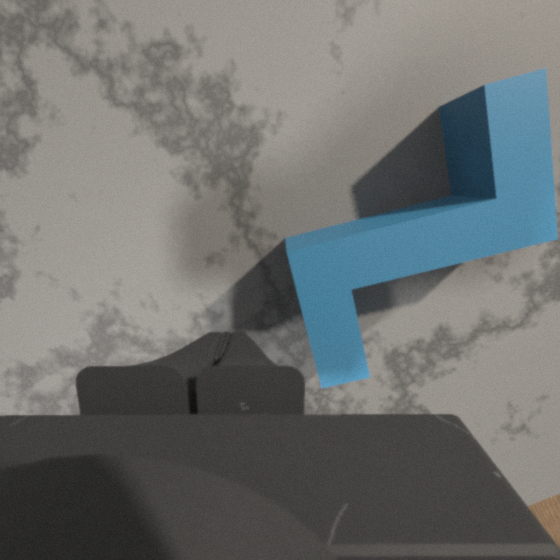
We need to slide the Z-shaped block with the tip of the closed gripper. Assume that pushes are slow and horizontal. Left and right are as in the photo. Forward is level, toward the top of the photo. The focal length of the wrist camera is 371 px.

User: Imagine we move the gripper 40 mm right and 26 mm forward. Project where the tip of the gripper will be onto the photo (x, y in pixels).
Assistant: (330, 283)

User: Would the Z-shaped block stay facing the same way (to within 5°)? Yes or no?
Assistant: Yes

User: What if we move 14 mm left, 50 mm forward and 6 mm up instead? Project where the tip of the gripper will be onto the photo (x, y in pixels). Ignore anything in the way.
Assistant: (178, 221)

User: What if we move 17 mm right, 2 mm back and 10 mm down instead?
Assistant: (270, 340)

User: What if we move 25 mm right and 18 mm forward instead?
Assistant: (292, 302)

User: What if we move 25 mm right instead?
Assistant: (290, 346)
